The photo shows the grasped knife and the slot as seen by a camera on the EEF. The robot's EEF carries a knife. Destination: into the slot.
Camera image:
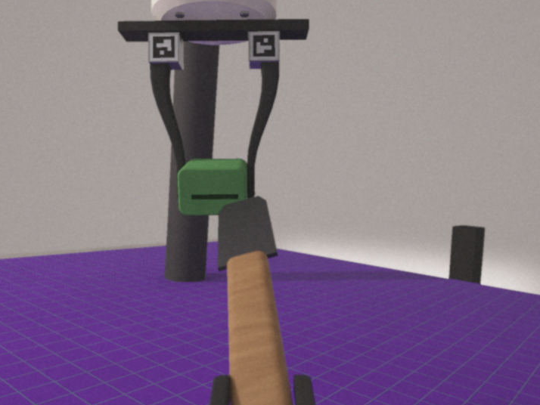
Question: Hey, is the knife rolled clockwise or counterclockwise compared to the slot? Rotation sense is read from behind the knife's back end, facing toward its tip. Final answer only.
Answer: Counterclockwise
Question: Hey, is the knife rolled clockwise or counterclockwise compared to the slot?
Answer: Counterclockwise
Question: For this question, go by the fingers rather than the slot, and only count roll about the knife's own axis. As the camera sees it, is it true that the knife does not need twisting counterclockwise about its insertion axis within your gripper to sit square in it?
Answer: Yes
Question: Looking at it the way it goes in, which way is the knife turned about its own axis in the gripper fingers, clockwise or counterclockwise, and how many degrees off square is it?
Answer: 14° counterclockwise
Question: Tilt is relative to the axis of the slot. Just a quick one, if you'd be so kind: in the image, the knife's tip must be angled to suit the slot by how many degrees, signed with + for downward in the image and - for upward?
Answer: +11°
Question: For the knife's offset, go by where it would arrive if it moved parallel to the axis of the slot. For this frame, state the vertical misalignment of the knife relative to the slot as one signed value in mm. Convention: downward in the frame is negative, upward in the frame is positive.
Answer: +1 mm
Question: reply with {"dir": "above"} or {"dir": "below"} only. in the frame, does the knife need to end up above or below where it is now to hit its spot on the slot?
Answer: {"dir": "below"}
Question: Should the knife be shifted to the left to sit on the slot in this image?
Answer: Yes
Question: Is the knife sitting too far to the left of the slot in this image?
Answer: No
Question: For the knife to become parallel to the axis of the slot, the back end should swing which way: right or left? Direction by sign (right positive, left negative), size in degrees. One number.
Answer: -4
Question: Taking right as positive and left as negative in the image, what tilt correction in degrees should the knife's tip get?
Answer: 4°
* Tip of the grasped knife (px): [241, 201]
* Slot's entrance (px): [214, 196]
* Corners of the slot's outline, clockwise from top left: [191, 194], [238, 194], [238, 199], [191, 199]
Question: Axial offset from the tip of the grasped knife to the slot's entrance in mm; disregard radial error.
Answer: Unclear from nearly end-on: about 9 to 34 mm. A look from the side would settle it.
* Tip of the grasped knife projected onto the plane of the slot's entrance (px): [243, 194]
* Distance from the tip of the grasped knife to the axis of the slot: 14 mm
